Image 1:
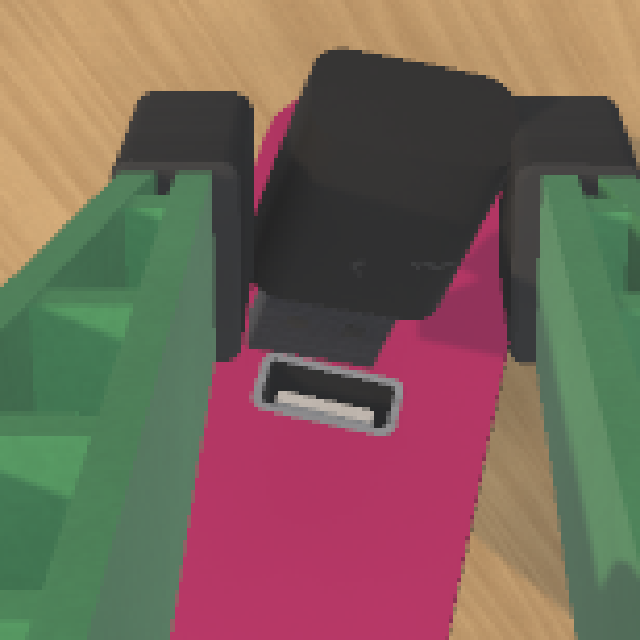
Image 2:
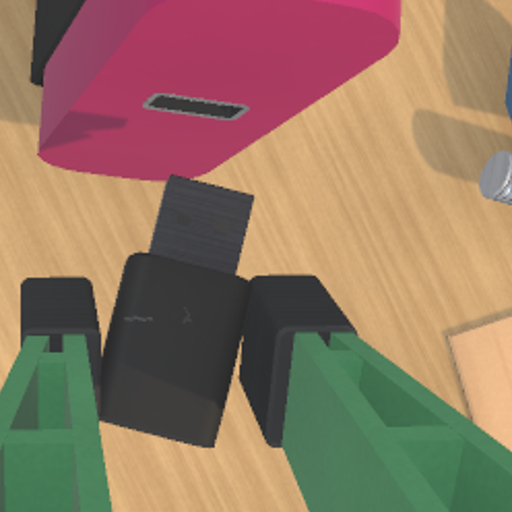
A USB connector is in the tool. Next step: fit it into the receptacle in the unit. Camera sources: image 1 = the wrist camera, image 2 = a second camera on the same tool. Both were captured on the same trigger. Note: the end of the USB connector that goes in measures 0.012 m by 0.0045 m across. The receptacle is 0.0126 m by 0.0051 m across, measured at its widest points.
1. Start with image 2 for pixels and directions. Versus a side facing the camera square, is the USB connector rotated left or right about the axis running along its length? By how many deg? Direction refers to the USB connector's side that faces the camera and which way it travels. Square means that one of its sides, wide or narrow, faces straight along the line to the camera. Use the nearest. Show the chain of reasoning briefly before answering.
Across its tip, its midline runs from (167, 177) to (251, 199)
Square to the camera, that would run from (167, 179) to (252, 197)
So it's rolled about 6° right
So: 6 degrees right
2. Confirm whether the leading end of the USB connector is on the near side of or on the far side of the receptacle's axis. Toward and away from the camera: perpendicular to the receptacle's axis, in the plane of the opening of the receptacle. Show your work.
Image 2: tip at (209, 188), receptacle at (195, 106)
Image 1: tip at (311, 339), receptacle at (328, 394)
Let g be the gap along the axis, d the offset away from image 2's camera, and s the offset to the right in image 2
s ≈ 2.7 mm
In image 2 it looks 10.9 mm out along the axis: 0.95 g + 0.33 d = 10.9
In image 1 it looks 4.8 mm out along the axis: 0.55 g + 0.81 d - 0.2 s = 4.8
Solving: g = 12.0 mm, d = -1.6 mm
So: Near side
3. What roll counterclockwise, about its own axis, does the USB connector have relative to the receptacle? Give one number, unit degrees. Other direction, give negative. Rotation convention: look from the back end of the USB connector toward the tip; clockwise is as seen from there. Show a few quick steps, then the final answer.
Across its tip, its midline runs from (167, 177) to (251, 199)
Matched to the receptacle, that would run from (169, 175) to (249, 201)
So it's rolled about 11° counterclockwise
So: 11
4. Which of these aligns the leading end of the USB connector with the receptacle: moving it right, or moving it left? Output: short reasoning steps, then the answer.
Tip at (209, 188), receptacle at (195, 106)
Gap along the axis ≈ 12.1 mm
Pushed straight in, it lands at (215, 103)
Its miss has a component of 19.6 px right
Scale that way ≈ 7.2 px/mm
Offset = 19.6 / 7.2 = 2.7 mm
So: Left
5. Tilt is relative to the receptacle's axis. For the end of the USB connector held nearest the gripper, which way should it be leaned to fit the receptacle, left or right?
right
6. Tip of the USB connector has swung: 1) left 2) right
2
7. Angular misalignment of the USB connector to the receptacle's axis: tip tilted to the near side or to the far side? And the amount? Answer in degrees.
3 degrees to the far side
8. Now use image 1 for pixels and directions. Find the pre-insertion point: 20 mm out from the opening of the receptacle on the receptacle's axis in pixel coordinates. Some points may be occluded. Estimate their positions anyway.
(344, 272)
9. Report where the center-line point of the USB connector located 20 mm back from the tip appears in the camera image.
(367, 214)
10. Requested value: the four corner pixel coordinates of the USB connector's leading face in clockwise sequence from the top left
(249, 308), (373, 329), (373, 369), (246, 349)
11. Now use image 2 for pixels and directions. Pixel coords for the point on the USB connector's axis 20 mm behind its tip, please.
(175, 327)
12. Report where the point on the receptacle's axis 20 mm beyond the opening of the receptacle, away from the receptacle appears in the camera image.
(186, 246)
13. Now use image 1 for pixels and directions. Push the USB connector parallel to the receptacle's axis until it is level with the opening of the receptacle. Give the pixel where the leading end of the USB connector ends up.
(302, 410)
